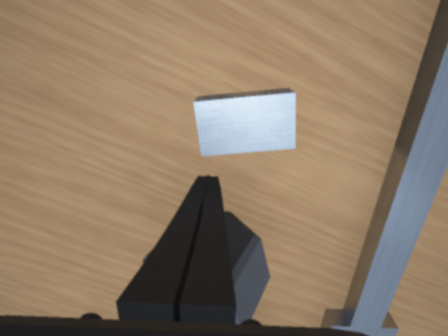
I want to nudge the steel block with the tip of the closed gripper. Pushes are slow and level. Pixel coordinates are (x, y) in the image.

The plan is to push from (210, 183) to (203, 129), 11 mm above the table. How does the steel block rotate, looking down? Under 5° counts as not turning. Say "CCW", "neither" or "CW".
CW
